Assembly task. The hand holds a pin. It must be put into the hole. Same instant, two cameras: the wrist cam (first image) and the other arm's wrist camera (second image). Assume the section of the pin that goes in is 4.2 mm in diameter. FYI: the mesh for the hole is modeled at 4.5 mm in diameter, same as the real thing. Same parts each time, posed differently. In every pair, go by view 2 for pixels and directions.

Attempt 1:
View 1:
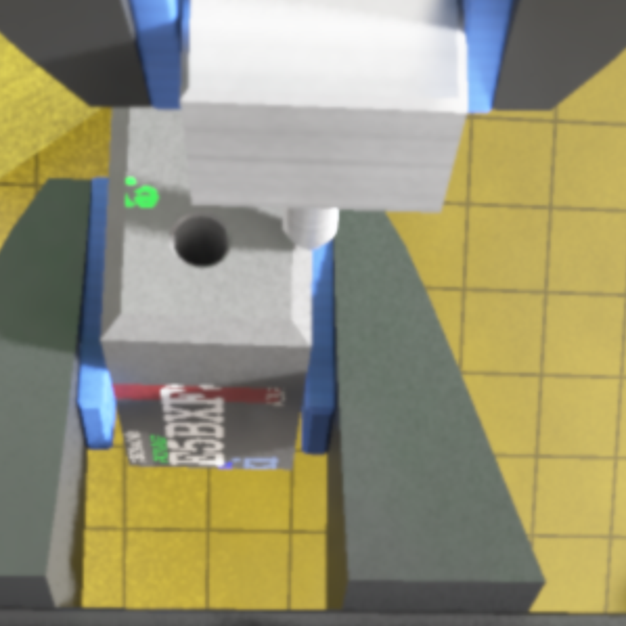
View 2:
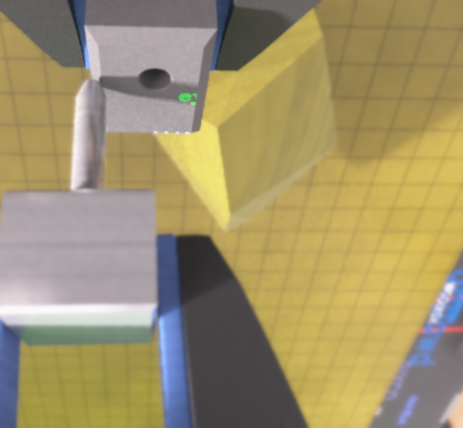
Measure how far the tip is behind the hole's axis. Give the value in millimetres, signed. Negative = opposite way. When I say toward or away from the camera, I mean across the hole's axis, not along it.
0.8

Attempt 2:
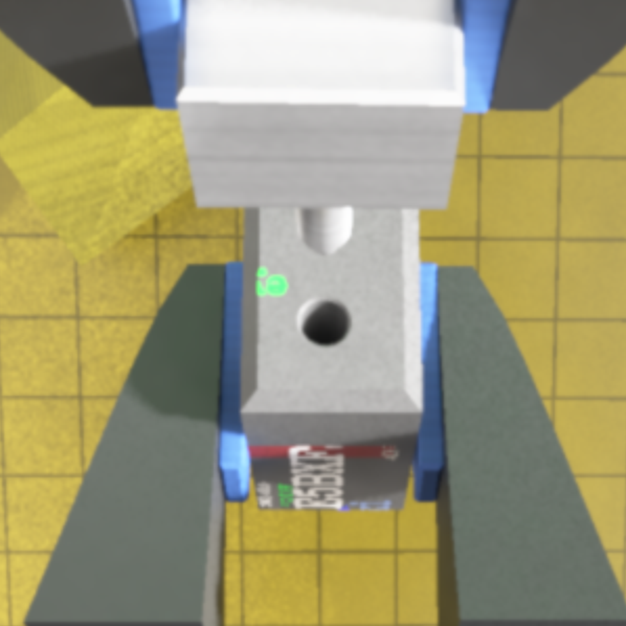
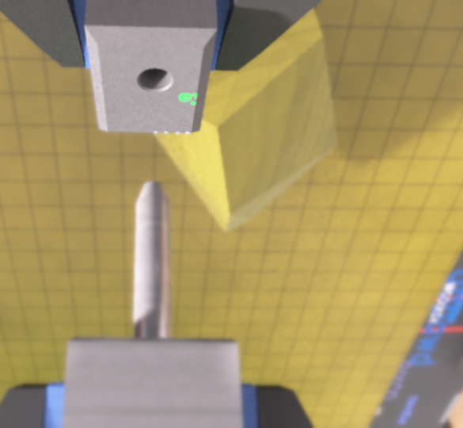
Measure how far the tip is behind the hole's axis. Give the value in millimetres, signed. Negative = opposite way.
0.0

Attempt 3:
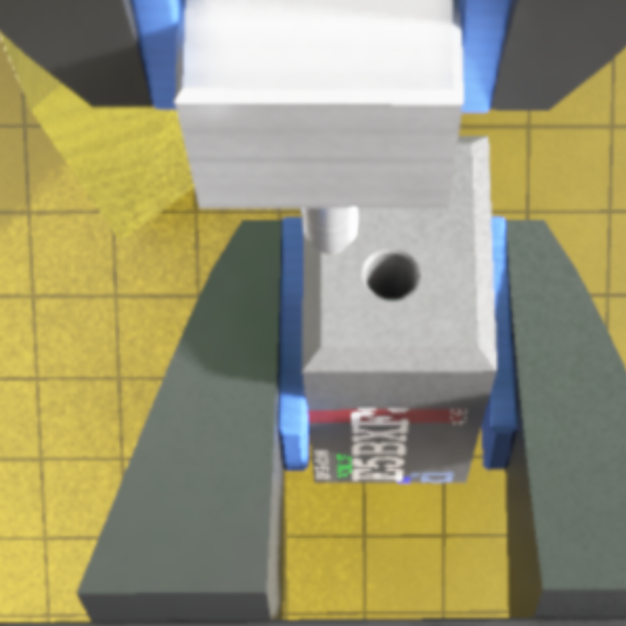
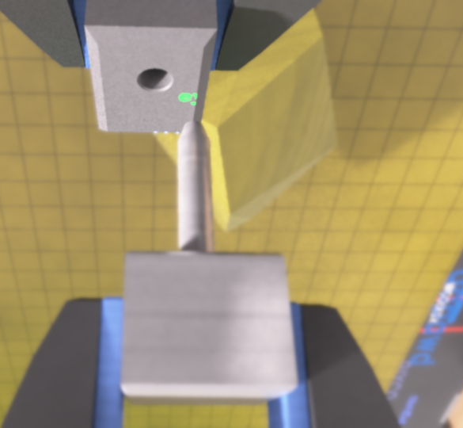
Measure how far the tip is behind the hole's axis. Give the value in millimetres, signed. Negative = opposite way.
-0.4

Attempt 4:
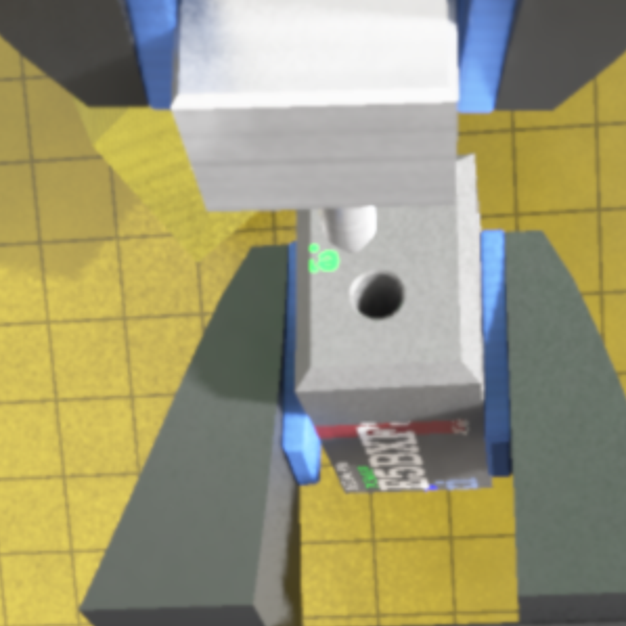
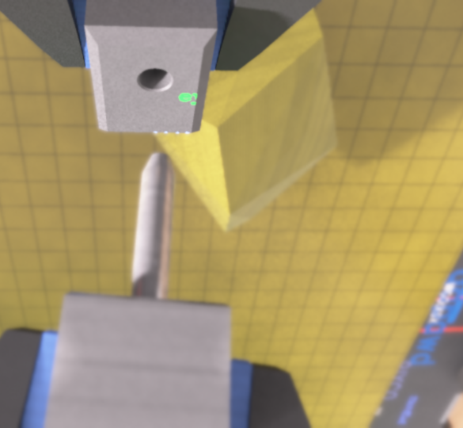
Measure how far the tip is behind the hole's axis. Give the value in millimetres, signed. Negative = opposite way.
-0.7
